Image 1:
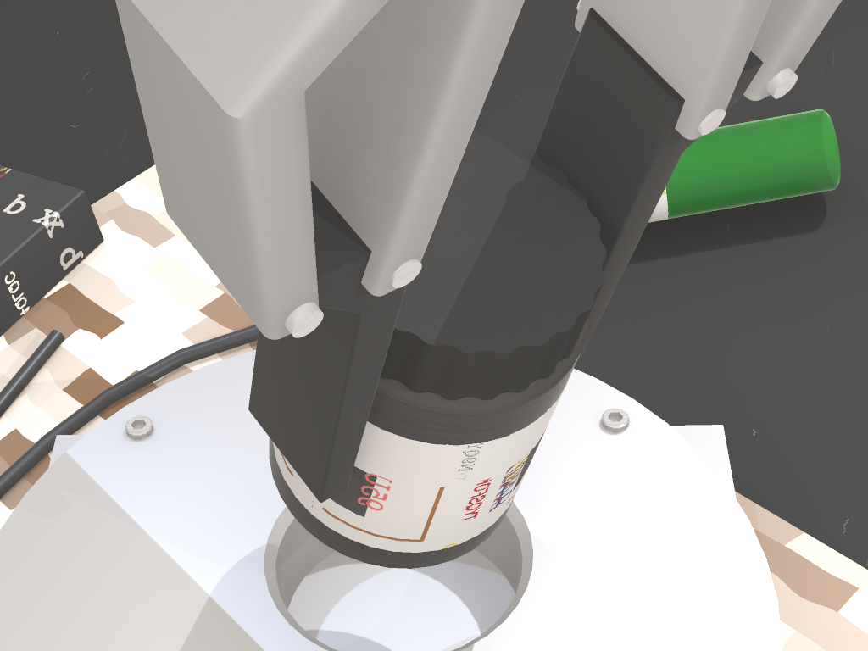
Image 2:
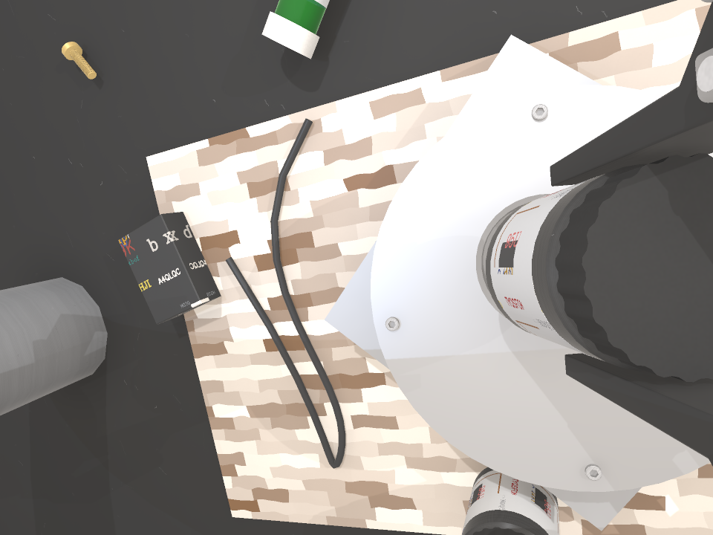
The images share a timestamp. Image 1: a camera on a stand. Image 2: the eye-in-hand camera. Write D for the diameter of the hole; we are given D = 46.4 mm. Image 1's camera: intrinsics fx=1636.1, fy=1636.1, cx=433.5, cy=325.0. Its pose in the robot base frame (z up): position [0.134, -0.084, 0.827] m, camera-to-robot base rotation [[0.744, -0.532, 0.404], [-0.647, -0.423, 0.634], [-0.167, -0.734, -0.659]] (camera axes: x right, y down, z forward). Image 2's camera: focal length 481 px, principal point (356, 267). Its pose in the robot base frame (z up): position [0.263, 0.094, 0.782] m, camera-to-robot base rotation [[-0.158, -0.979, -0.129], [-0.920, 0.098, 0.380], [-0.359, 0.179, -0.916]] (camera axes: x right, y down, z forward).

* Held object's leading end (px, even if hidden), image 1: (392, 461)
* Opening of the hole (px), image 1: (398, 553)
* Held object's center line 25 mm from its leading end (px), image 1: (418, 383)
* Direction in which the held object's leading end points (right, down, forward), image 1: [-0.19, 0.58, 0.79]
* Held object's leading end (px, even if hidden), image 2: (553, 267)
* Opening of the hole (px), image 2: (546, 262)
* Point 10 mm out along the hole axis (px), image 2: (548, 264)
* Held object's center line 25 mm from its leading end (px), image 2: (592, 267)
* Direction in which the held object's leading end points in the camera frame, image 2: [0.00, 0.00, 1.00]
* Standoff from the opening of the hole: 0.0251 m
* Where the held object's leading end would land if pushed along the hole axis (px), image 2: (546, 263)
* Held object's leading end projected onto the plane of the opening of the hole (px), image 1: (398, 553)
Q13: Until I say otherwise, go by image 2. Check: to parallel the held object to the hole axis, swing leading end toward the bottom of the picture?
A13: No
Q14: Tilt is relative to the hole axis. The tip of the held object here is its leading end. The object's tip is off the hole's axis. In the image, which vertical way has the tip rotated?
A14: Down
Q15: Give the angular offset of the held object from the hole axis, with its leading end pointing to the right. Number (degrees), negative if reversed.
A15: -17
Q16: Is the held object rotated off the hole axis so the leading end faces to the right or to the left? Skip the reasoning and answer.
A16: Left
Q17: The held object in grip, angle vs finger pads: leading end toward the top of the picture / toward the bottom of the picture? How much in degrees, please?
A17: 0 degrees
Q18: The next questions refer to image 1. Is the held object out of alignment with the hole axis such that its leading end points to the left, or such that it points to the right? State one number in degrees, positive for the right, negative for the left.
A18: -12
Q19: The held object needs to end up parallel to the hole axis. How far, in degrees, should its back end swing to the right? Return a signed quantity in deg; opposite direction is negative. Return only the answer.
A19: -12
